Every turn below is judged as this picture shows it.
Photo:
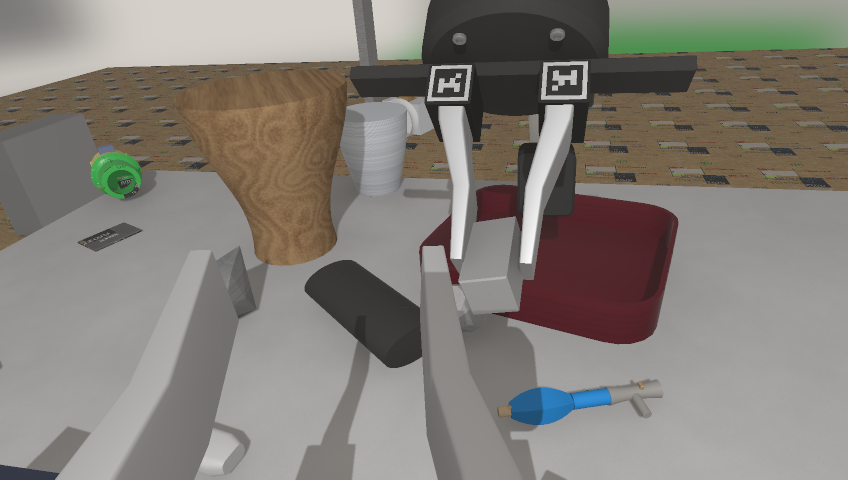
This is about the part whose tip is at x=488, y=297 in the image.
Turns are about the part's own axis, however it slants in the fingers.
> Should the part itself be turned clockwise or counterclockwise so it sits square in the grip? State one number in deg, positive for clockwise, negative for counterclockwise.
13.6
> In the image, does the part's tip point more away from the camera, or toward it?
toward
